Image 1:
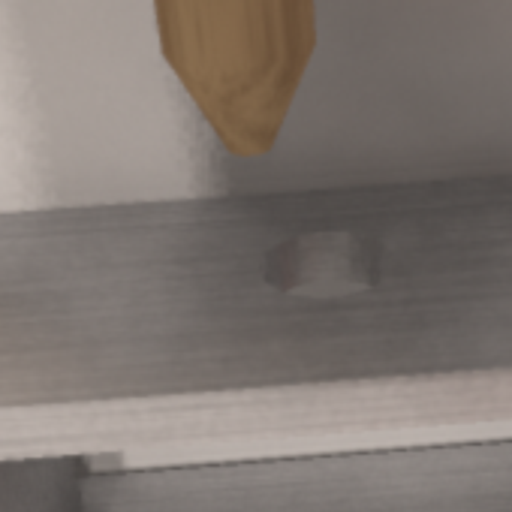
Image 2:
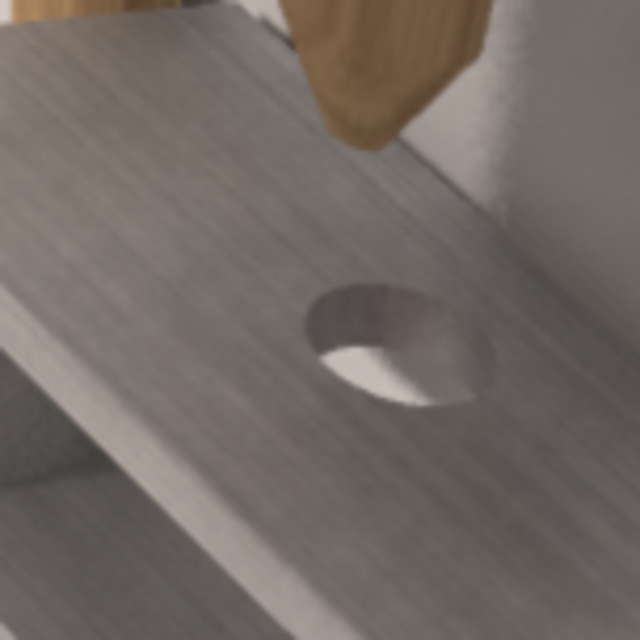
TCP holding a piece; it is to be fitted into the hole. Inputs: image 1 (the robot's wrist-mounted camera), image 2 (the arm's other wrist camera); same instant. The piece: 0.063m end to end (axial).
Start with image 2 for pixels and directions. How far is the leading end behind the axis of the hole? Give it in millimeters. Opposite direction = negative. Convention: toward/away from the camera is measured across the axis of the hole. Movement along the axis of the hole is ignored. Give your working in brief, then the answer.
Image 2: leading end at [355, 134], hole at [403, 343]
Image 1: leading end at [249, 149], hole at [326, 263]
Let g be the gap along the axis, d the offset away from image 2's camera, and s the offset to the right in image 2
s ≈ -4.1 mm
In image 2 it looks 10.3 mm out along the axis: 0.83 g + 0.55 d + 0.01 s = 10.3
In image 1 it looks -5.5 mm across the axis (right is positive): -0.74 d + 0.67 s = -5.5
Solving: g = 10.0 mm, d = 3.7 mm
Answer: 3.7
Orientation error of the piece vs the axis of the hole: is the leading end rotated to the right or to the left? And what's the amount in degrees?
4 deg left
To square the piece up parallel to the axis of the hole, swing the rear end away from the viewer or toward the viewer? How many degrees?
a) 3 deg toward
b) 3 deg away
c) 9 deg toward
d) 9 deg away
a
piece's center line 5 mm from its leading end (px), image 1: [242, 76]
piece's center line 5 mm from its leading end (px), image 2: [370, 42]
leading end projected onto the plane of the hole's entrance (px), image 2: [340, 292]
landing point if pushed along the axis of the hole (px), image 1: [264, 270]
